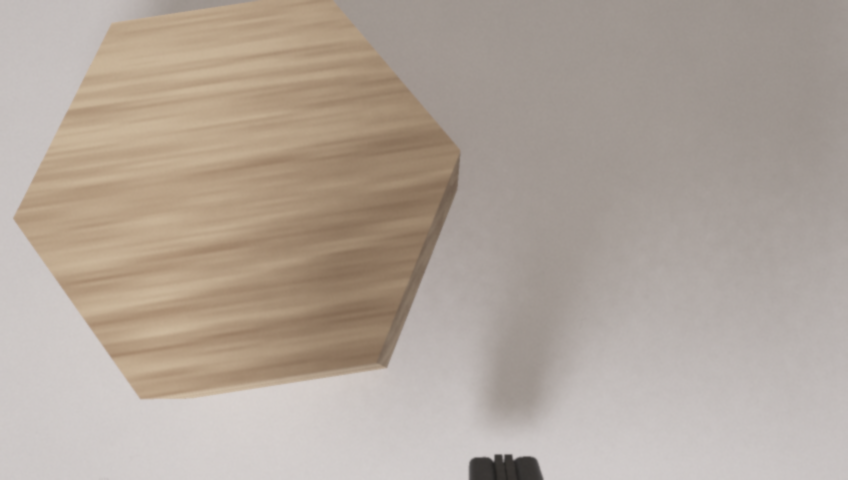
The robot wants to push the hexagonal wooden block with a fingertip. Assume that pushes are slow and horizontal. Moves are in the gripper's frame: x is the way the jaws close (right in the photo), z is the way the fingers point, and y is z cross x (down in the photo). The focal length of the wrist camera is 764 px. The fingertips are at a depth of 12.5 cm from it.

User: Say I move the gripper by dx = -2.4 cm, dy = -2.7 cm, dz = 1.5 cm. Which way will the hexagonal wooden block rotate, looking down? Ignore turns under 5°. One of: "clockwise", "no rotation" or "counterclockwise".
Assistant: no rotation

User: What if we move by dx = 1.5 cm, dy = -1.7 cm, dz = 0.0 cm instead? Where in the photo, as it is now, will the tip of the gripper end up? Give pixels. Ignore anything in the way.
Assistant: (599, 383)

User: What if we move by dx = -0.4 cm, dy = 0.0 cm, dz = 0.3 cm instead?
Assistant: (480, 465)
